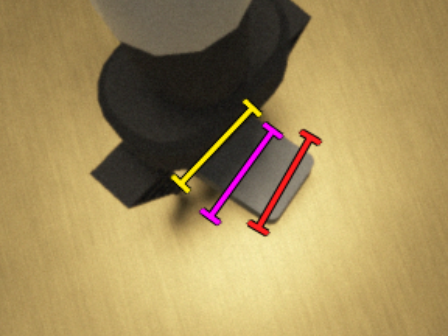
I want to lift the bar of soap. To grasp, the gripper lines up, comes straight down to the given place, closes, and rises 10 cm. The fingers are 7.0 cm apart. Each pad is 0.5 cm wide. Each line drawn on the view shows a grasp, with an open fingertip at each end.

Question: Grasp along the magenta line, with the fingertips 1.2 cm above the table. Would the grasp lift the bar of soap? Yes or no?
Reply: Yes
